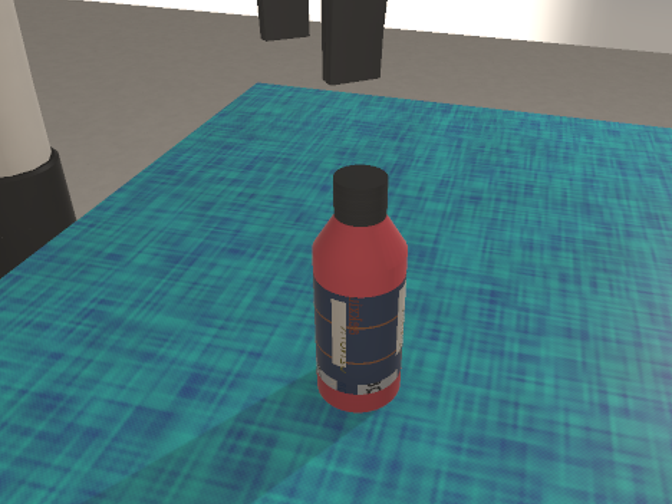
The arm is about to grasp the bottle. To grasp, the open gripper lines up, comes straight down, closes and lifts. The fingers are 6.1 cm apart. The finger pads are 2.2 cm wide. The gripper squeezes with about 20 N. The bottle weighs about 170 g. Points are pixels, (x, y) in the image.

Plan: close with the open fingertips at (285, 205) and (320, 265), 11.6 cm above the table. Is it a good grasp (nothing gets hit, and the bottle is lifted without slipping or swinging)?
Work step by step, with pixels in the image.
Way in: clear.
Between the pads: nothing. They close 0.5 cm to the side of it.
Answer: No
